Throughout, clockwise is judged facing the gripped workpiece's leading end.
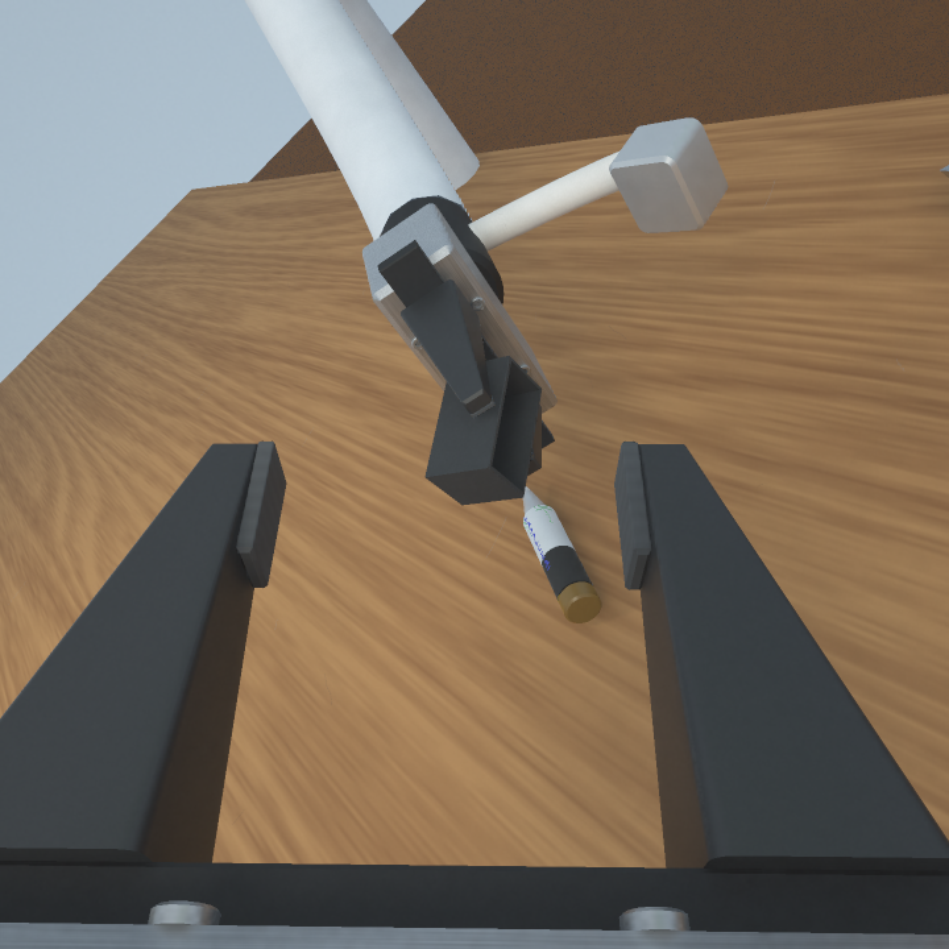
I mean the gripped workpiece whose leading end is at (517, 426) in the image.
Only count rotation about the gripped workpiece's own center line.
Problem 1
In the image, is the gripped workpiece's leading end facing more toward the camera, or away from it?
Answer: toward
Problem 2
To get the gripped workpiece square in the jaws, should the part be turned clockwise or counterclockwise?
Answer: clockwise
